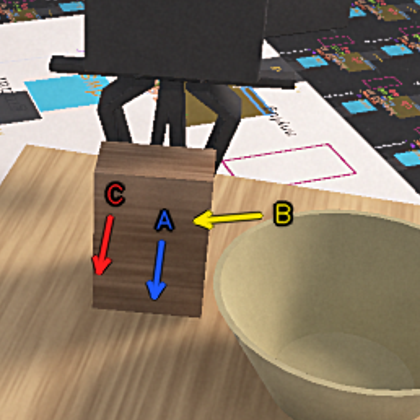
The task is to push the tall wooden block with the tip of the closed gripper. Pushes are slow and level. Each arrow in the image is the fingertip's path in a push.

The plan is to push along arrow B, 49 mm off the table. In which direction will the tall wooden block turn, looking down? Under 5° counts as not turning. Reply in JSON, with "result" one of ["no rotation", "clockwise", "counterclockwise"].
{"result": "no rotation"}
